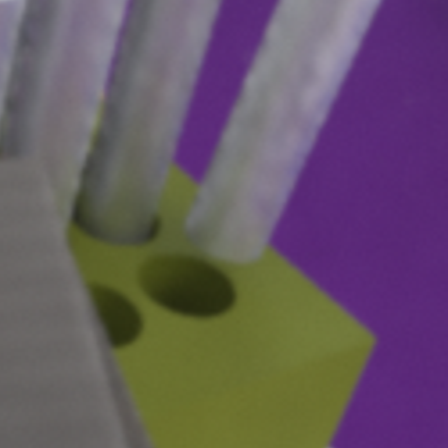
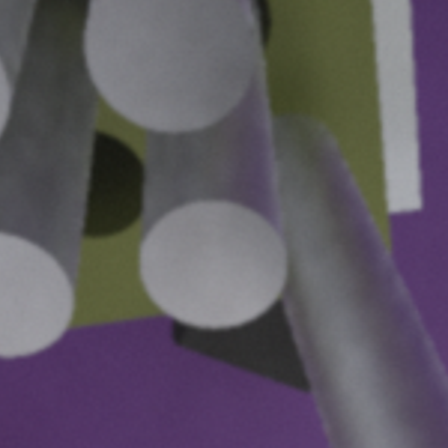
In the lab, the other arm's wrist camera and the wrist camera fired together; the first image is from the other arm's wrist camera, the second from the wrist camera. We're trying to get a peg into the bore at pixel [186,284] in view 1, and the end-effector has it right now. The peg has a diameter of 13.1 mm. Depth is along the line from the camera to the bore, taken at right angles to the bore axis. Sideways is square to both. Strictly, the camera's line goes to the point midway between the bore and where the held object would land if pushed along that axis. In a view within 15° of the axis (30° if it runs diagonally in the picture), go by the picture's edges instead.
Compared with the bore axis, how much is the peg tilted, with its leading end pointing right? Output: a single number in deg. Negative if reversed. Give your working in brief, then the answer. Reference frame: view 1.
Leading end at (222,238)
30 mm back along its center line: (289,87)
If it were straight, that would be at (273,91)
The difference has a component of 14.4 px right
At about 6.76 px/mm, that's 14.4 / 6.76 = 2.1 mm
Its rear end leans asin(2.1 / 30) = 4° that way, so its leading end points left
So: -4
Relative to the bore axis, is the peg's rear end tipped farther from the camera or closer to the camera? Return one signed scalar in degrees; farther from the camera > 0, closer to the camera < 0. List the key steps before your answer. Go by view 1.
Leading end at (222,238)
30 mm back along its center line: (289,87)
If it were straight, that would be at (273,91)
The difference has a component of 9.1 px farther from the camera
At about 3.21 px/mm, that's 9.1 / 3.21 = 2.8 mm
Its rear end leans asin(2.8 / 30) = 5° that way, so its leading end points closer to the camera
So: 5
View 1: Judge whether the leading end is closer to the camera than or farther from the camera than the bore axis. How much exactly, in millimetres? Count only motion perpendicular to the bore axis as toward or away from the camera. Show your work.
View 1: leading end at (222,238), bore at (186,284)
View 2: leading end at (290,162), bore at (231,165)
Let g be the gap along the axis, d the offset away from view 1's camera, and s the offset to the right in view 1
s ≈ 3.1 mm
In view 1 it looks 9.4 mm out along the axis: 0.79 g + 0.61 d = 9.4
In view 2 it looks -0.2 mm out along the axis: 0.46 g - 0.62 d + 0.63 s = -0.2
Solving: g = 5.9 mm, d = 7.8 mm
So: Farther, 7.8 mm
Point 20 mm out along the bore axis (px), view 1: (217,191)
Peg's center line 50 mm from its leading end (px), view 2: (380,389)
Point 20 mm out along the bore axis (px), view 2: (236,243)
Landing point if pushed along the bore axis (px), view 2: (287,141)
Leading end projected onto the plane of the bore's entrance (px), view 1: (213,264)
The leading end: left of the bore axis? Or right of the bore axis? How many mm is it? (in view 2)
Right, 7.8 mm
